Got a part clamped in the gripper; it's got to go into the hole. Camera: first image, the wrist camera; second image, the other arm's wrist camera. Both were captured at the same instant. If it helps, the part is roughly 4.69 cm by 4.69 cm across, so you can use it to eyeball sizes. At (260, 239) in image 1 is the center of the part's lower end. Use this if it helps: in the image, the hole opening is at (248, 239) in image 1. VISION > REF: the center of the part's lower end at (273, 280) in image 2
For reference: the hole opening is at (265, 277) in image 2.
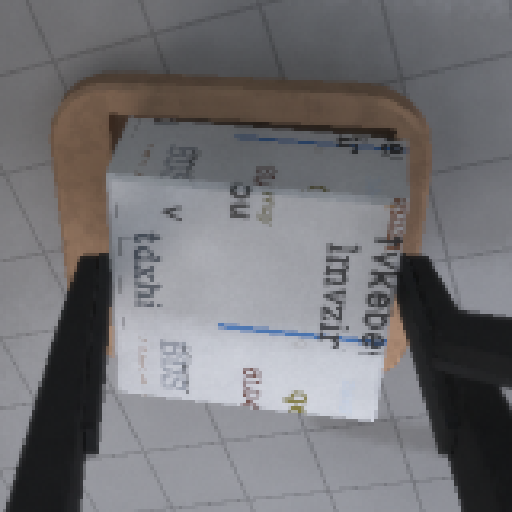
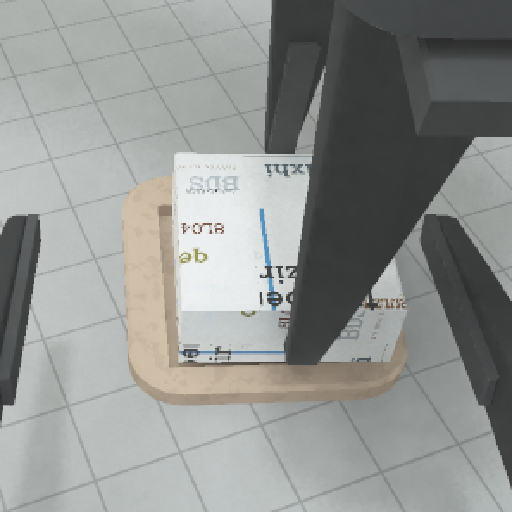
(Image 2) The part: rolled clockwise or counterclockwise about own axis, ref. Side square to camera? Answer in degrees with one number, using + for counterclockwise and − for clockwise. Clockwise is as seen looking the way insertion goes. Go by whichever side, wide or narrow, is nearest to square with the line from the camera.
14

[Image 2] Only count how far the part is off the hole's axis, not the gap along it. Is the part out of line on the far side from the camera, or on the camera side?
On the camera side, 1.9 mm.

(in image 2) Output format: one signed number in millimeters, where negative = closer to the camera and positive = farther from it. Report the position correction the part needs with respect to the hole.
1.9

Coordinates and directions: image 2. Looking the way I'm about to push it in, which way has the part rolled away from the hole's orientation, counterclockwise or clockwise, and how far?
Clockwise, 2°.

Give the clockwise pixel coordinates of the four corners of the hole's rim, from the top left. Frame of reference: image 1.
(108, 113), (396, 129), (373, 352), (125, 331)

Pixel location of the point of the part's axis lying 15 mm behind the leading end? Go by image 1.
(251, 289)

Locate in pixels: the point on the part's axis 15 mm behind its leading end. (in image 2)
(280, 239)

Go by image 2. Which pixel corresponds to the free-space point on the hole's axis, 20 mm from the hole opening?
(274, 221)

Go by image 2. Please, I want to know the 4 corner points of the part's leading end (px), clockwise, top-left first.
(175, 211), (352, 211), (384, 360), (182, 361)

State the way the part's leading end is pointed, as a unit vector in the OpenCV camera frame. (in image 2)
[-0.03, 0.69, 0.73]

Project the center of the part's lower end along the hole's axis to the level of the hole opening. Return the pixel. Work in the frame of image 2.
(272, 285)

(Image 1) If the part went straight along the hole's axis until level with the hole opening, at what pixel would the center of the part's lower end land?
(260, 234)

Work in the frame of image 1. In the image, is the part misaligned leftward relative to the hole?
No

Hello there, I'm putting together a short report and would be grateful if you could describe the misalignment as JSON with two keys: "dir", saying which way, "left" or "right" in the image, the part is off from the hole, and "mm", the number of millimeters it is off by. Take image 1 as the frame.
{"dir": "right", "mm": 2.1}
